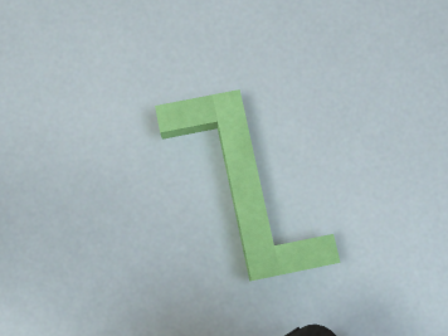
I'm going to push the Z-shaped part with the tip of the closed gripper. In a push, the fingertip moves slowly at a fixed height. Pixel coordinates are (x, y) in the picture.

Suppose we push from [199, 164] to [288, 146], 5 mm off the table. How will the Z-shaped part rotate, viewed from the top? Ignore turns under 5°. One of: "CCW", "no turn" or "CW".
CW
